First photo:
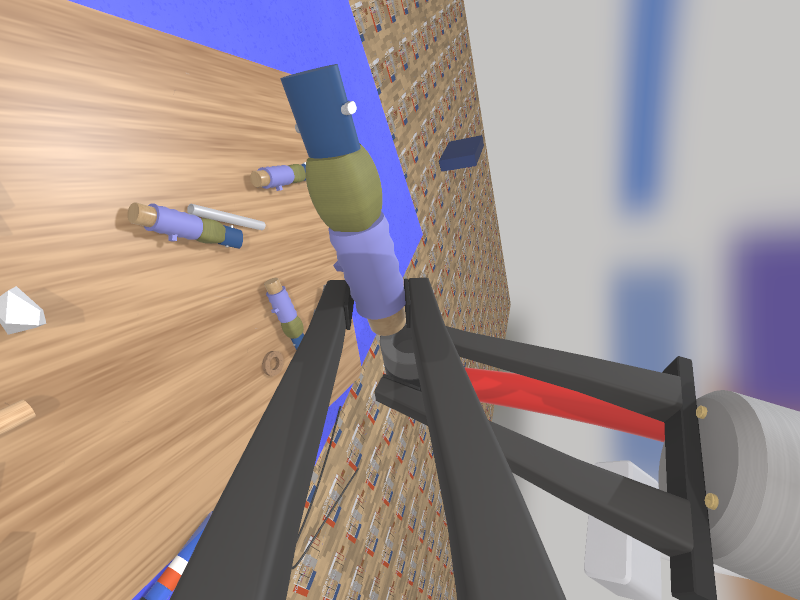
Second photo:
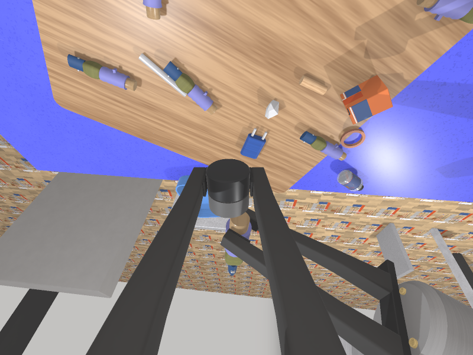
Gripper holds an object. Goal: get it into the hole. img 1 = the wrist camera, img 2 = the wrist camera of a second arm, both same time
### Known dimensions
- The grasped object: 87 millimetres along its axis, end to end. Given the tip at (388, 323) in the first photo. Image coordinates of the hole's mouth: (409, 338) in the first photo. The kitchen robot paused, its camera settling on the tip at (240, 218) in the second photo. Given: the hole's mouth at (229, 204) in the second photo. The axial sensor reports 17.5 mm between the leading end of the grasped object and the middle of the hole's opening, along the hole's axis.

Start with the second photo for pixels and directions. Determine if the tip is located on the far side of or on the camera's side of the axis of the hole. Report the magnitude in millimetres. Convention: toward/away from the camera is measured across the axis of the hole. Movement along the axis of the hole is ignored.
4.5 mm to the far side
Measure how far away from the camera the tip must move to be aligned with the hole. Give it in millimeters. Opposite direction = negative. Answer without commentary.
-4.5
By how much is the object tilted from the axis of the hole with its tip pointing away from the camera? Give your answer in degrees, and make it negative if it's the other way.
-11
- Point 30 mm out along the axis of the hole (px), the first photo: (404, 291)
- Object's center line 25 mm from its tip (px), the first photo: (372, 272)
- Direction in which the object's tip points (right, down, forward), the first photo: [0.21, 0.77, 0.61]
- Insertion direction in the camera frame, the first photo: [0.08, 0.68, 0.73]
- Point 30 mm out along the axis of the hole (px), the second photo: (229, 234)
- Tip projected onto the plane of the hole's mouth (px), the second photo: (240, 199)
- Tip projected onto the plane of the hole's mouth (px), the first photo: (392, 348)
